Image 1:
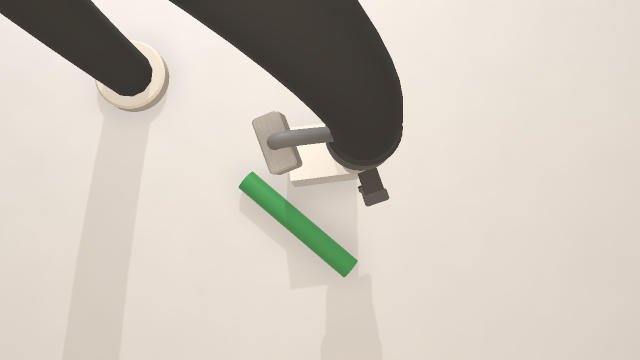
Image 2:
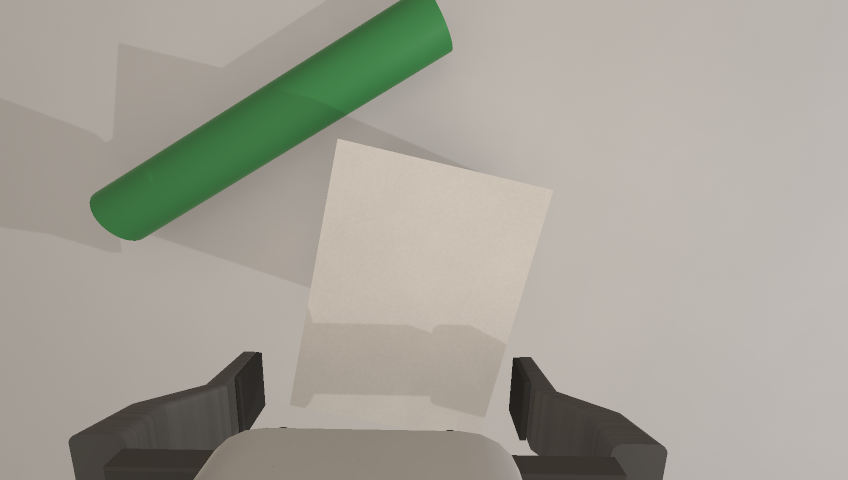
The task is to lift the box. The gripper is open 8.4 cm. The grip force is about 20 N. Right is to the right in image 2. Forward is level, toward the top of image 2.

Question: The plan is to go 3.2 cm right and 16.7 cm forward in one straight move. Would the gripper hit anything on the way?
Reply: No.
